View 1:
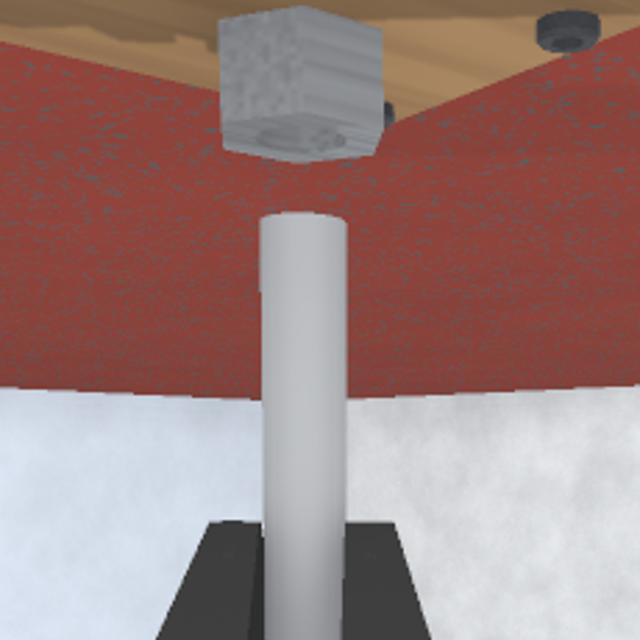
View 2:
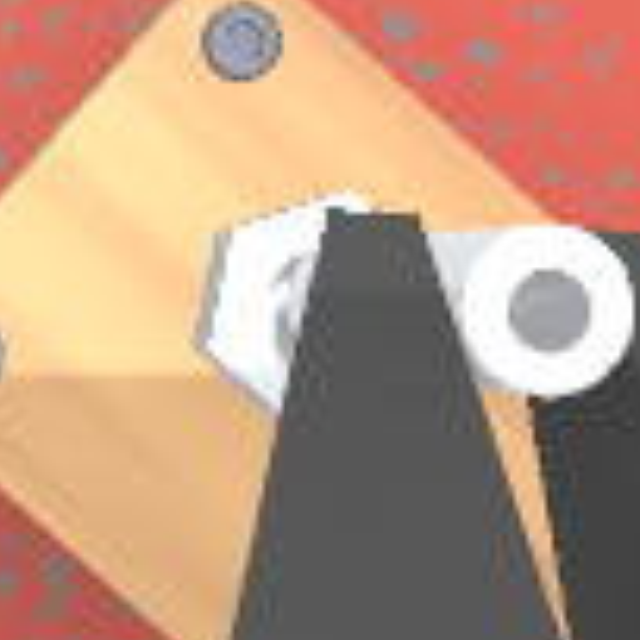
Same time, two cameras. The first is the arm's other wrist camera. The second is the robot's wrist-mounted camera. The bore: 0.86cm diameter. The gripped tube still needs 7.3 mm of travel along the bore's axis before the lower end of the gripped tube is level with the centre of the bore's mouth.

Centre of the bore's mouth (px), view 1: [301, 139]
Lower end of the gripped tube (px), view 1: [303, 222]
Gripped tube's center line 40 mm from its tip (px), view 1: [306, 634]
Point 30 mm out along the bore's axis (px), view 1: [306, 460]
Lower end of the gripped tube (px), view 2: [347, 301]
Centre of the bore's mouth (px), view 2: [325, 311]
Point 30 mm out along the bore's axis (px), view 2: [426, 318]
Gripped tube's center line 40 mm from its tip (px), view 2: [516, 309]
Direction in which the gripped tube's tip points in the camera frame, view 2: [-0.02, -0.01, 1.00]
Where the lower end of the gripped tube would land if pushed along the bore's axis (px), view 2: [326, 300]
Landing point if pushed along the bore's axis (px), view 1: [301, 142]

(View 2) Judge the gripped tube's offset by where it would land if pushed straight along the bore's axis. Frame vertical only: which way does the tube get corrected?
Toward the bottom

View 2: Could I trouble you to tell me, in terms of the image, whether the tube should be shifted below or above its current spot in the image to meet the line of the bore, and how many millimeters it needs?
Below, 0.7 mm

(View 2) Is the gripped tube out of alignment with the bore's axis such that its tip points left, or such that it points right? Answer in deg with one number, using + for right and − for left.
-1

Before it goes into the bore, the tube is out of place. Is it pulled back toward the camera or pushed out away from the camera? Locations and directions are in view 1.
Pushed out
